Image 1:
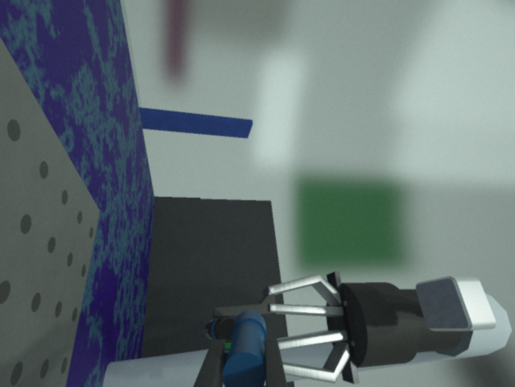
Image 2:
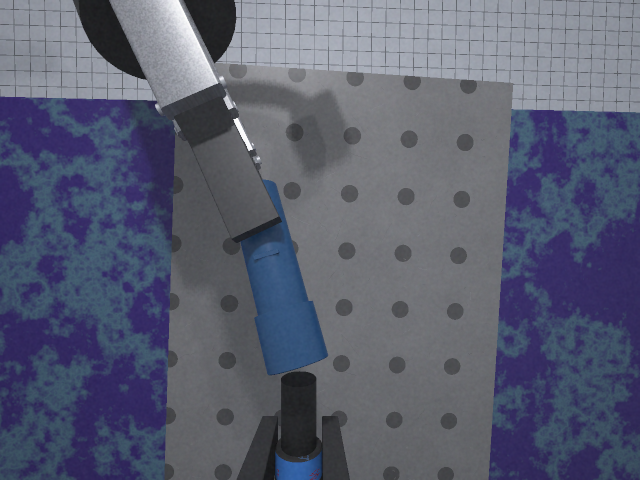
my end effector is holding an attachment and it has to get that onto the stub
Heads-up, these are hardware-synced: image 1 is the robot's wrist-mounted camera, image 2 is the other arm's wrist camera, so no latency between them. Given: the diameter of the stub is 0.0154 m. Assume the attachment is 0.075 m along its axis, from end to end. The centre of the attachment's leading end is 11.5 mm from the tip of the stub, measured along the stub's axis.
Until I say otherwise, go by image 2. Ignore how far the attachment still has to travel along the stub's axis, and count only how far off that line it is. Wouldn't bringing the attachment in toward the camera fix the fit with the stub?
No
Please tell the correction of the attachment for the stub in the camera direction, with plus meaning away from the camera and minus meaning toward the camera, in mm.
+13.6 mm
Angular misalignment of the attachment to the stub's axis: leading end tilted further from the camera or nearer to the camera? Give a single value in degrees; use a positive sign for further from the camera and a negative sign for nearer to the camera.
-16.7
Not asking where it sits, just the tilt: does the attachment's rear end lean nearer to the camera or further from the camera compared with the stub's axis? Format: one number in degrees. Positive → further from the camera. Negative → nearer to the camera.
+16.7
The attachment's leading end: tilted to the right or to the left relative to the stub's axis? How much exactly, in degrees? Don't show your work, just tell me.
right, 15.2°
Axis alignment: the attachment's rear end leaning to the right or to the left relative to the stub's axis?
left
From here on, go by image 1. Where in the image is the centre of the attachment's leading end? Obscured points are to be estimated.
(249, 327)
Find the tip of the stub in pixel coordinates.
(229, 329)
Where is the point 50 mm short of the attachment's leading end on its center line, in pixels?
(246, 354)
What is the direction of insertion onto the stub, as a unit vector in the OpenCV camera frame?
[-0.25, 0.44, 0.86]
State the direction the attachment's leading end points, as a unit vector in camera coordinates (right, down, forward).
[0.01, 0.18, 0.98]
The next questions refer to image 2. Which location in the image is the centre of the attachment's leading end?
(298, 365)
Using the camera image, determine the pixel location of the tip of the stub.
(298, 378)
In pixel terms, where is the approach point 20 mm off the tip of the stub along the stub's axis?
(298, 332)
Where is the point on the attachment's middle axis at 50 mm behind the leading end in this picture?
(267, 245)
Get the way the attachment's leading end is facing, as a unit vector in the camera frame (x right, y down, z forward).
[0.28, 0.93, -0.24]
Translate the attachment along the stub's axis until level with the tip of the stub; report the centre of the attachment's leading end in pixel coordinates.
(298, 394)
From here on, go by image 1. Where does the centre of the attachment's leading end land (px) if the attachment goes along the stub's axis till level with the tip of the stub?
(246, 327)
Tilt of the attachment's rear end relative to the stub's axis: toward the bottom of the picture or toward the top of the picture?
down
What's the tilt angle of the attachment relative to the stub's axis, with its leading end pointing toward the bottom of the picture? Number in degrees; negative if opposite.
-17.0
